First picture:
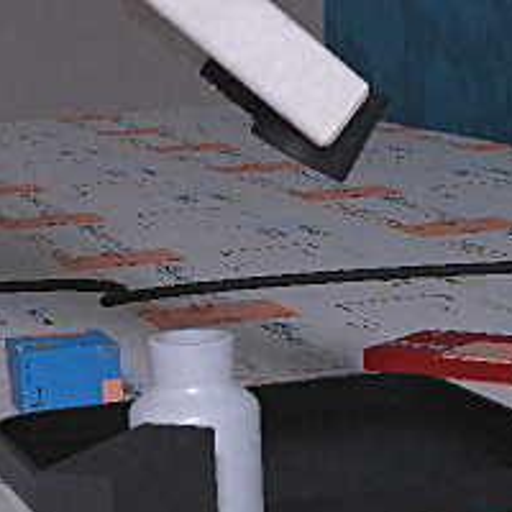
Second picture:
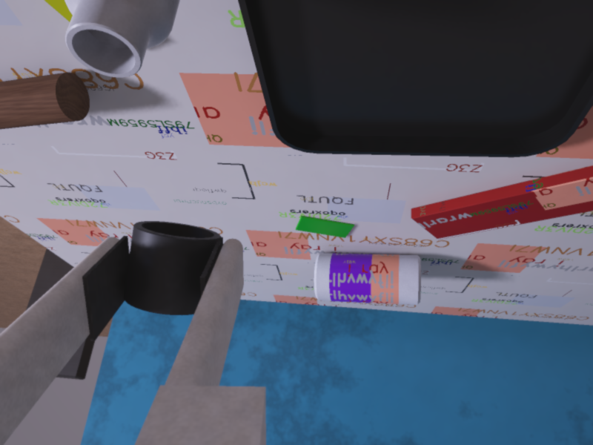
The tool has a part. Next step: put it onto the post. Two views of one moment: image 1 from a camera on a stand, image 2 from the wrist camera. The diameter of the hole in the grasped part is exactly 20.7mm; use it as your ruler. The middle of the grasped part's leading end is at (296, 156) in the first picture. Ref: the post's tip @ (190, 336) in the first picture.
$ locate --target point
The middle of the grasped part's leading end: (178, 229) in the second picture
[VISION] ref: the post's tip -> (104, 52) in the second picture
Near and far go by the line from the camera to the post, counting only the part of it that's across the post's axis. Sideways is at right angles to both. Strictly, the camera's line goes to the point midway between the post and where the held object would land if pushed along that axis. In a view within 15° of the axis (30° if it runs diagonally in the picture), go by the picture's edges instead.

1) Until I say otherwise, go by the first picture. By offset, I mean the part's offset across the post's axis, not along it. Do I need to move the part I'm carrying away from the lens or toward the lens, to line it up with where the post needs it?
I need to move it toward the lens.
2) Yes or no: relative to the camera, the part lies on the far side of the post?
Yes
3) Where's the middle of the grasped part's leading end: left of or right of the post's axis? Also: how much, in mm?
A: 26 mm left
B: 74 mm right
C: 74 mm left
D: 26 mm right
D
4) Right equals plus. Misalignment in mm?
26 mm
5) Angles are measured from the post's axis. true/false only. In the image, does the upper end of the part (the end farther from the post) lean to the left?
false
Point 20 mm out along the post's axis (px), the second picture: (83, 114)
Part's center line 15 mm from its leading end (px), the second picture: (171, 279)
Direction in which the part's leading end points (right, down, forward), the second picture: [0.18, -0.98, -0.12]
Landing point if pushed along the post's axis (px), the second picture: (200, 127)
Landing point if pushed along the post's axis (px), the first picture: (301, 311)
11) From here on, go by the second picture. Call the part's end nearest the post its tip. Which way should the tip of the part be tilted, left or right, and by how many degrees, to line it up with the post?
Right, 7 degrees
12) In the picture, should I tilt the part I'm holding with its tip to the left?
No
